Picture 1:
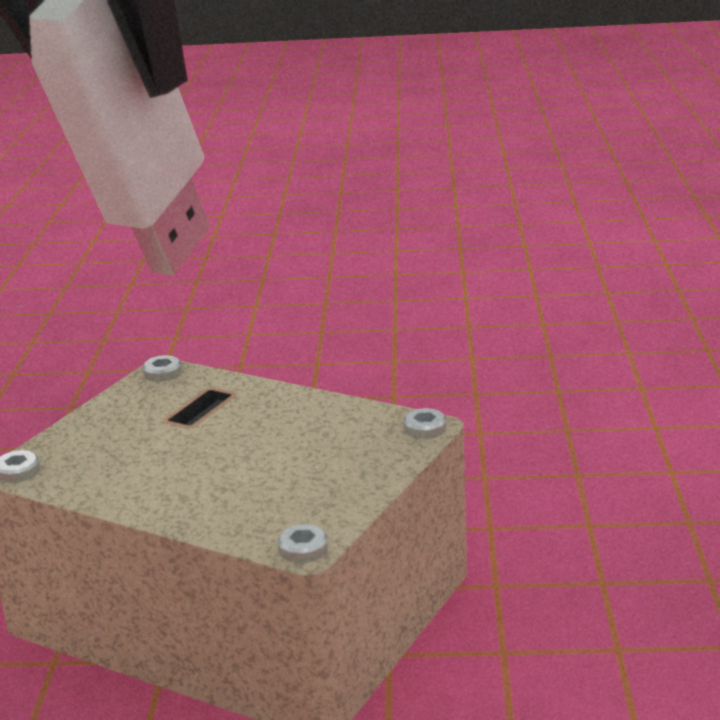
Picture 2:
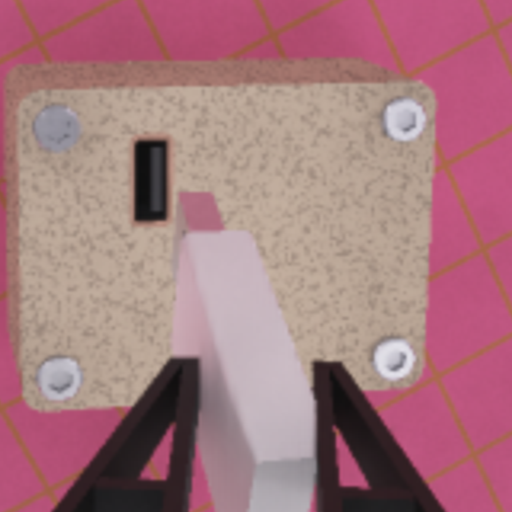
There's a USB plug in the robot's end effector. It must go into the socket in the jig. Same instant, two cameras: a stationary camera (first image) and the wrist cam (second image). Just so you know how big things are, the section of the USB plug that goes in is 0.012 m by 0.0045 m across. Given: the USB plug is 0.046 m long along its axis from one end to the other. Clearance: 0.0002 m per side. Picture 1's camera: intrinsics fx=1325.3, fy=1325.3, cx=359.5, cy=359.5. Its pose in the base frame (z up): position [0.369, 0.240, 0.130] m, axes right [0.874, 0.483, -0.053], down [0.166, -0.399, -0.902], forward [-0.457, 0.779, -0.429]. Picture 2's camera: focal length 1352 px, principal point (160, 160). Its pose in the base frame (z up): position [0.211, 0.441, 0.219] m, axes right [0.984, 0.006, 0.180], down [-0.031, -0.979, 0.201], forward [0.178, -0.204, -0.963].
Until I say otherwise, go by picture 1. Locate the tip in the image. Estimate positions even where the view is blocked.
(181, 249)
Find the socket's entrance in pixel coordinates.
(200, 407)
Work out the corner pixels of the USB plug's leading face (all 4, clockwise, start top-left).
(189, 223), (211, 227), (173, 277), (150, 272)
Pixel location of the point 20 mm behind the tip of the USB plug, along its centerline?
(139, 149)
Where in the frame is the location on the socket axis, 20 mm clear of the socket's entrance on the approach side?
(187, 297)
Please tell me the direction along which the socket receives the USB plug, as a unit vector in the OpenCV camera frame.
[0.05, 0.90, 0.43]
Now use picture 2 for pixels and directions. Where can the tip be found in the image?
(191, 229)
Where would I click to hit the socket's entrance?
(151, 180)
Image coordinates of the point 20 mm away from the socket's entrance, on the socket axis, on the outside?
(177, 213)
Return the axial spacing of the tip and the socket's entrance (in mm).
28.4
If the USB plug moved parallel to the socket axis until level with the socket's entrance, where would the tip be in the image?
(152, 181)
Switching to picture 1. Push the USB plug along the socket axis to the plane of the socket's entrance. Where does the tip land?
(200, 407)
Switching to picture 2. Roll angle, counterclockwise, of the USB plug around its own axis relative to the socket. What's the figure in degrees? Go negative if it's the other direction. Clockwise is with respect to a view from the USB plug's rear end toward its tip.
0
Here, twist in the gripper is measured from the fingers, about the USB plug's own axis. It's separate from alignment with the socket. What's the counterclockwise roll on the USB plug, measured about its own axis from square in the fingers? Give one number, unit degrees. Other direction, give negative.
-6
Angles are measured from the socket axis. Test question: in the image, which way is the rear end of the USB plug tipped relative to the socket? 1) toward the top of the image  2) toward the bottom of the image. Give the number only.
2
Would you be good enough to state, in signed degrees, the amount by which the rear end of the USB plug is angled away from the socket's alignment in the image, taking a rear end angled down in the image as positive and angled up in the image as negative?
+22°
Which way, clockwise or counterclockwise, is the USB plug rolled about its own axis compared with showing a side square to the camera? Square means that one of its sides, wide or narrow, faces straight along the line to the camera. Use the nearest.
Clockwise
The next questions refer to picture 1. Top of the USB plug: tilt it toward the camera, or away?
Away
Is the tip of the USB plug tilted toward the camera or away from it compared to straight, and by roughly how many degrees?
Away from the camera, 17°
